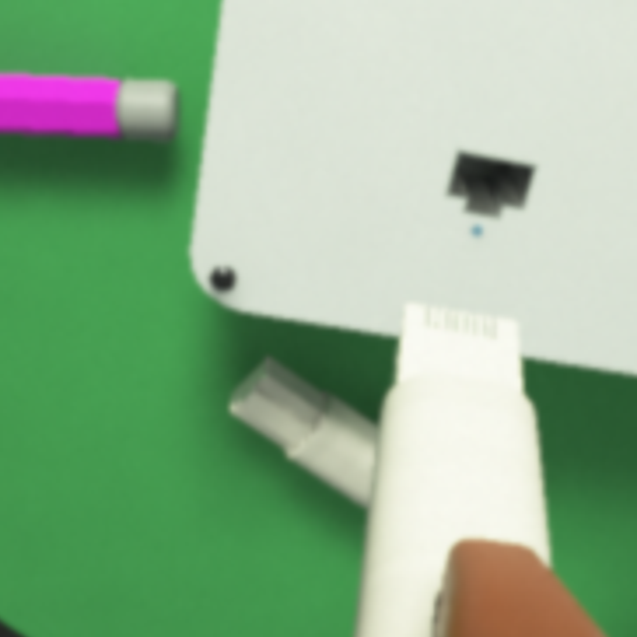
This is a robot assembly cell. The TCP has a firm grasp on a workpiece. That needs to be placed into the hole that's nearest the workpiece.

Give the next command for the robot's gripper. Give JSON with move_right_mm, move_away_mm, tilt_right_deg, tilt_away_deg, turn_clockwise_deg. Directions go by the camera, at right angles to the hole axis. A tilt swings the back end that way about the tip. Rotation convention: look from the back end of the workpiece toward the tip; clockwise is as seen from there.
{"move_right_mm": 9.7, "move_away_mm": 3.6, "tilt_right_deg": 7, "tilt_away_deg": -2, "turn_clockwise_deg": 3}
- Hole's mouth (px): (491, 180)
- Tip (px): (455, 336)
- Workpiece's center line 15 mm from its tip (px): (454, 431)
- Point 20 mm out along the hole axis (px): (511, 236)
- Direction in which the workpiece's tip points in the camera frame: [0.05, -0.52, 0.86]
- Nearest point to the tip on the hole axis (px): (550, 339)
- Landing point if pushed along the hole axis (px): (423, 177)
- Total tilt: 7.4°
